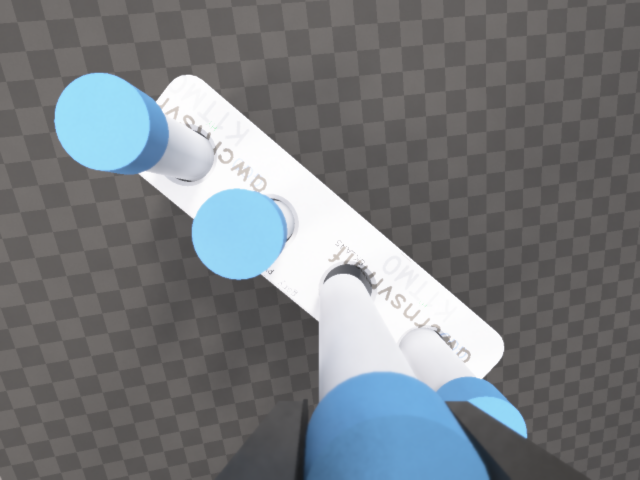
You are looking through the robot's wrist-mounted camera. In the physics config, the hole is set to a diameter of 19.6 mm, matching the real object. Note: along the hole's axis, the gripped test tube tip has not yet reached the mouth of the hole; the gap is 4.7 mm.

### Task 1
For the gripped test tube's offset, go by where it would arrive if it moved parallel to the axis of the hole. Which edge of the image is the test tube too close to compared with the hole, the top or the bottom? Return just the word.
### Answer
bottom

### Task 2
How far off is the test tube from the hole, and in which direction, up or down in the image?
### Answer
2 mm down

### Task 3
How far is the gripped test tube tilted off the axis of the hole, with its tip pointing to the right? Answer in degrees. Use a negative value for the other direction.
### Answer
0

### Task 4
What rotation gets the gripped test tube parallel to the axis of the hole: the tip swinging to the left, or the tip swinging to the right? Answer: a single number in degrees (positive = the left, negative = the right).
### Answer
0

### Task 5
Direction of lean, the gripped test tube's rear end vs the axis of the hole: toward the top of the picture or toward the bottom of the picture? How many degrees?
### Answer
0°
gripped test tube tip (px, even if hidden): [343, 297]
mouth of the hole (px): [347, 289]
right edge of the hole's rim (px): [372, 289]
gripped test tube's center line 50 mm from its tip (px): [357, 352]
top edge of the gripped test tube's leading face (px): [343, 275]
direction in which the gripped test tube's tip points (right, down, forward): [0.00, -0.11, 0.99]
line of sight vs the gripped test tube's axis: 15°
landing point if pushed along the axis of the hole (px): [342, 293]
